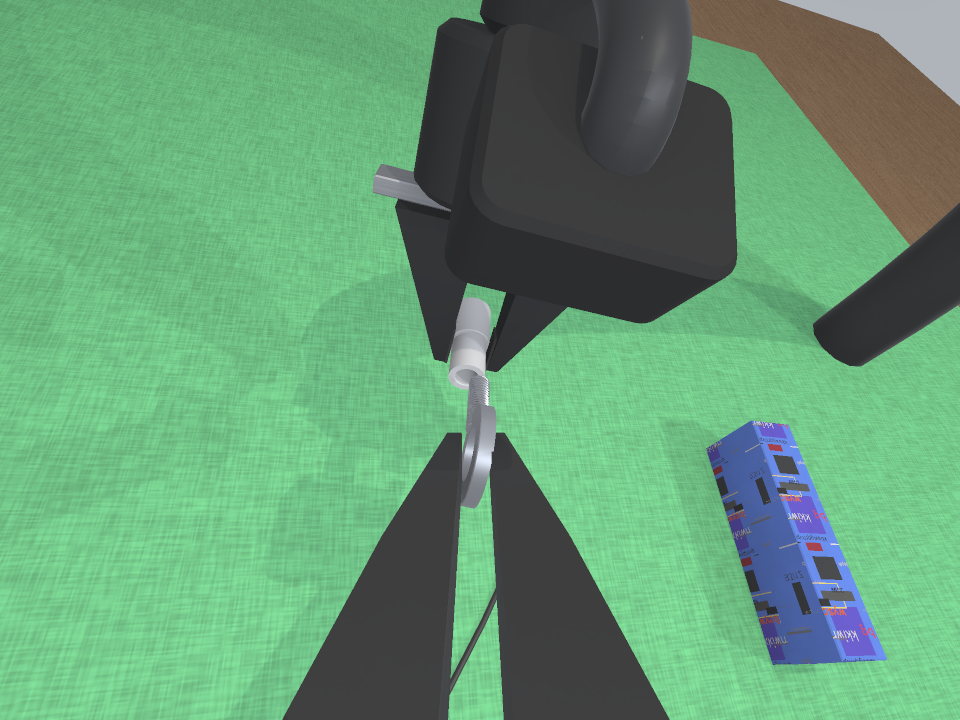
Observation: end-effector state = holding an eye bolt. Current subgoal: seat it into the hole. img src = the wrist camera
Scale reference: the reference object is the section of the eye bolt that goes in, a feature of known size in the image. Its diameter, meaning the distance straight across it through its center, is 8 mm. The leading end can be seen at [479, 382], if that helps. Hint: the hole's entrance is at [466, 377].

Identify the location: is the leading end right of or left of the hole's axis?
right
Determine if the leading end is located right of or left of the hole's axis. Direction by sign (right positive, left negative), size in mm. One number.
+5.1
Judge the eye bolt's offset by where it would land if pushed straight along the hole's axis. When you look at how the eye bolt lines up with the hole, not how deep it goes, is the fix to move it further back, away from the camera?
Yes
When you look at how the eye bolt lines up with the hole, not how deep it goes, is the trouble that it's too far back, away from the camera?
No
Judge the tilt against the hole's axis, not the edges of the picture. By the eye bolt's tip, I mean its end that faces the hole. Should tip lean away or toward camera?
toward
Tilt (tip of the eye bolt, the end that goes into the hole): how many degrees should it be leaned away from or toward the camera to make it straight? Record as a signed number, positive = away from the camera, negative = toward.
-7°
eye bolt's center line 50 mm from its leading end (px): [473, 490]
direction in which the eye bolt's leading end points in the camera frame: [0.04, -0.61, 0.79]
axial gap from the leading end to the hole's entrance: 5.8 mm
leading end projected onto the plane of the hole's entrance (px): [480, 371]
